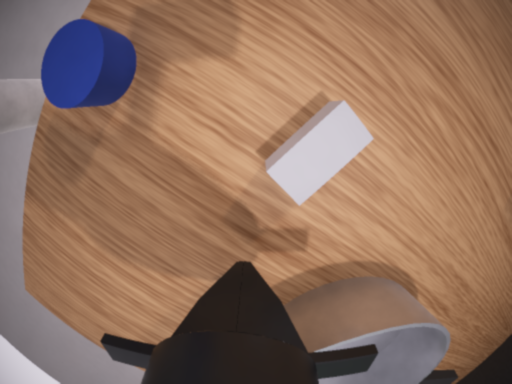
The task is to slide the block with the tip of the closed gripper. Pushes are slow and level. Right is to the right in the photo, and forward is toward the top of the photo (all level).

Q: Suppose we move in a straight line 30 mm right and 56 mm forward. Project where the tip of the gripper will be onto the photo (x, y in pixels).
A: [297, 179]

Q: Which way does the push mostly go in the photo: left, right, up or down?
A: up

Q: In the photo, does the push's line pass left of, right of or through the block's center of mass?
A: Through it

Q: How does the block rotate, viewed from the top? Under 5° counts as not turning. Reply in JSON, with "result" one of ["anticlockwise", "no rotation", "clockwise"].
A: {"result": "no rotation"}

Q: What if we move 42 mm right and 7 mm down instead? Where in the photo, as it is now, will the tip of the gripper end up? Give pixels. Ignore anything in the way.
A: [307, 257]
